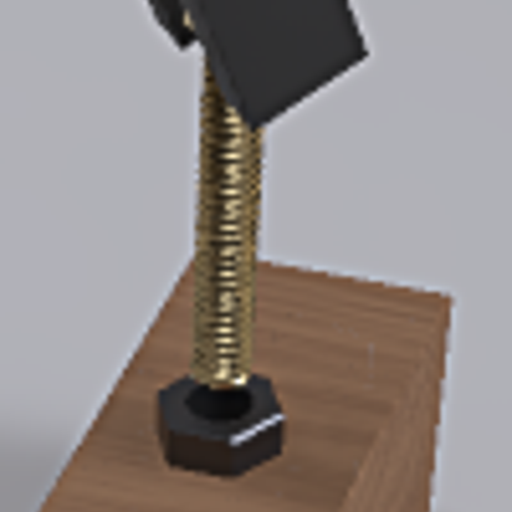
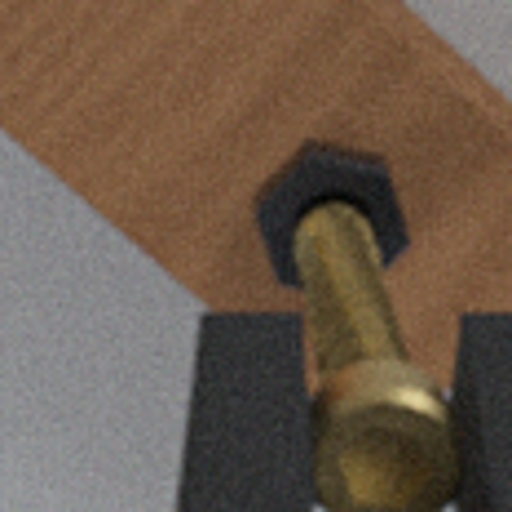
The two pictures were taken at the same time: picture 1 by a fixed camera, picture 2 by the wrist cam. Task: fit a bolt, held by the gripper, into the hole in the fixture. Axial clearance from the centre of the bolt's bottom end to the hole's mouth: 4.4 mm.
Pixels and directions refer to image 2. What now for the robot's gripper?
It's lined up and straight, so push it straight in.
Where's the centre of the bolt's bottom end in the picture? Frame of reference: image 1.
(221, 371)
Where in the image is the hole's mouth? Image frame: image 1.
(219, 401)
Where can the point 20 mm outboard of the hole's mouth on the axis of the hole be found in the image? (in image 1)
(225, 264)
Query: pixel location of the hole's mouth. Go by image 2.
(333, 229)
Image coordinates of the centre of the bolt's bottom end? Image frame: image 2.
(333, 241)
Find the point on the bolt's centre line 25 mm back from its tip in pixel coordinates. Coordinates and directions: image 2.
(354, 328)
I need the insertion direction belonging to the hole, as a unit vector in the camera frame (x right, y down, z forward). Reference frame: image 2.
[0.00, -0.27, 0.96]
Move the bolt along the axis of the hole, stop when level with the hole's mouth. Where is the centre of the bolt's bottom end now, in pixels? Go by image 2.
(330, 228)
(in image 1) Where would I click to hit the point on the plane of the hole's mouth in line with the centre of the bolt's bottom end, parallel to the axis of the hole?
(219, 400)
